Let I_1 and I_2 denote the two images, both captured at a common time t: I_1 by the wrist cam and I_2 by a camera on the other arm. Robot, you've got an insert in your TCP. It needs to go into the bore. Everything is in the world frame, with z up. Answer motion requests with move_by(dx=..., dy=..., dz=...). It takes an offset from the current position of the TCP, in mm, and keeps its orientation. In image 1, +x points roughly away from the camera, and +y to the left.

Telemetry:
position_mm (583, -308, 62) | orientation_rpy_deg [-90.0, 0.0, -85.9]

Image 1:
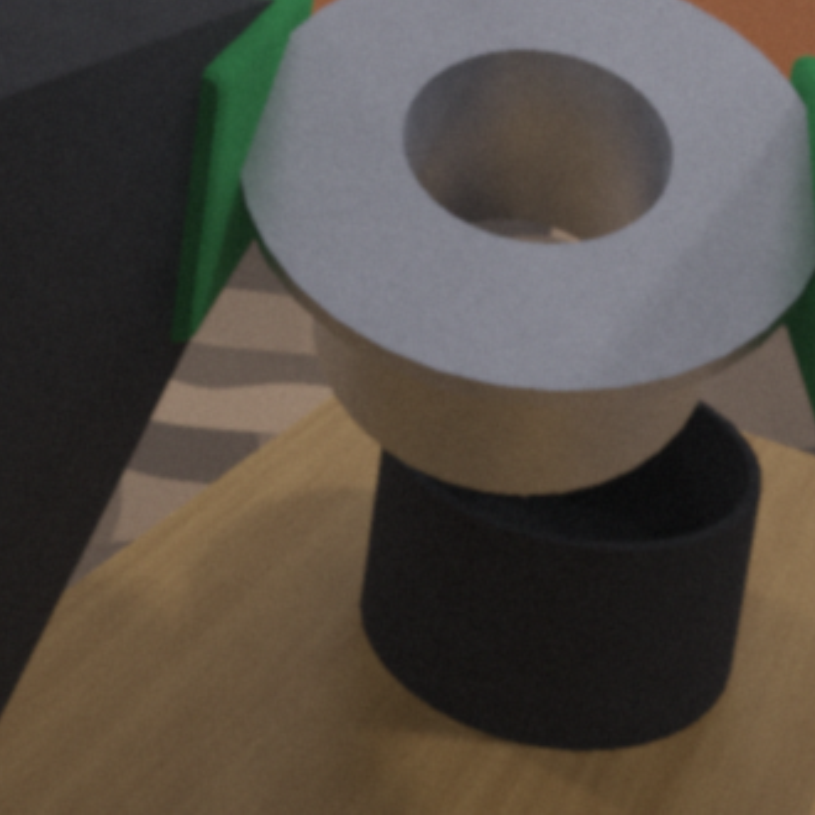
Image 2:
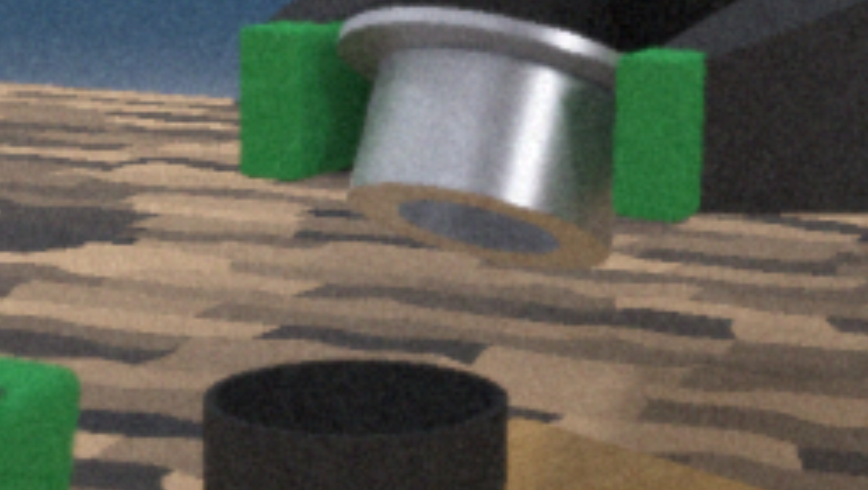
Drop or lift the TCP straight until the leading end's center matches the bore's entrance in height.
move_by(dx=0, dy=0, dz=-20)
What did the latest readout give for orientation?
[-90.0, 0.0, -85.9]
